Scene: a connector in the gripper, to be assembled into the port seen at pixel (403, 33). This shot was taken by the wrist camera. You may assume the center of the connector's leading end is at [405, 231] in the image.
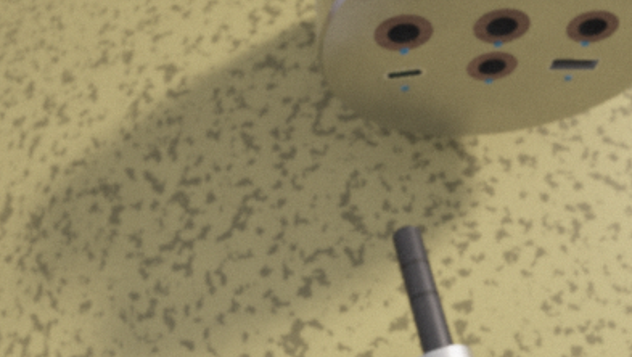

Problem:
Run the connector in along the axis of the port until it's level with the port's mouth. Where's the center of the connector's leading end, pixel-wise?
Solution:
[385, 79]

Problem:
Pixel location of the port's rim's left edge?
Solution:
[387, 35]

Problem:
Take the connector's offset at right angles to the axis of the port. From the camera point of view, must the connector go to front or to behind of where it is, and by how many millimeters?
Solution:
To front, 17.2 mm

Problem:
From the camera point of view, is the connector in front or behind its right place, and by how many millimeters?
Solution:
Behind, 17.2 mm

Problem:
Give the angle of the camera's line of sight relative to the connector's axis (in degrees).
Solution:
58 deg

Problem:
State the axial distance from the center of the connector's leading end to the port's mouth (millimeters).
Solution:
39.9 mm

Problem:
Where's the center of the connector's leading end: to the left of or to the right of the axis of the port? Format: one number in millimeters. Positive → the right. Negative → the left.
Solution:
-5.4

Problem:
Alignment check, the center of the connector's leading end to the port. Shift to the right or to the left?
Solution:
right

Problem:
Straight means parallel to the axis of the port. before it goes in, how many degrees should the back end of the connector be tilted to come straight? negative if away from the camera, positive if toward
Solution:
-15°

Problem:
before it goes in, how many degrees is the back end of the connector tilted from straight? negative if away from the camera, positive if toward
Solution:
+15°

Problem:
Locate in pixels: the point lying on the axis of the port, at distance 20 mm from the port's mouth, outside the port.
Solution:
[414, 108]
